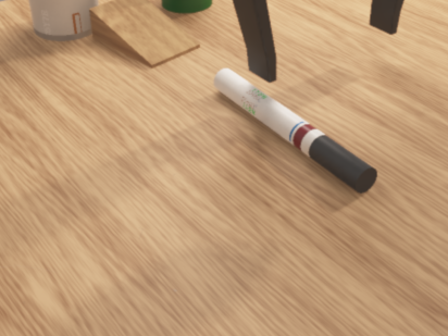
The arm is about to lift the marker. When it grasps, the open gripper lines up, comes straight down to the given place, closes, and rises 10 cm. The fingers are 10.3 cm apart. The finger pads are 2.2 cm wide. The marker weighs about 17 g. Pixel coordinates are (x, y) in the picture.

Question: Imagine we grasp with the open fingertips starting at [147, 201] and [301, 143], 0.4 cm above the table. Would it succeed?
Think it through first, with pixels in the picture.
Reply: Way in: a finger hits the marker at [293, 117].
Answer: No
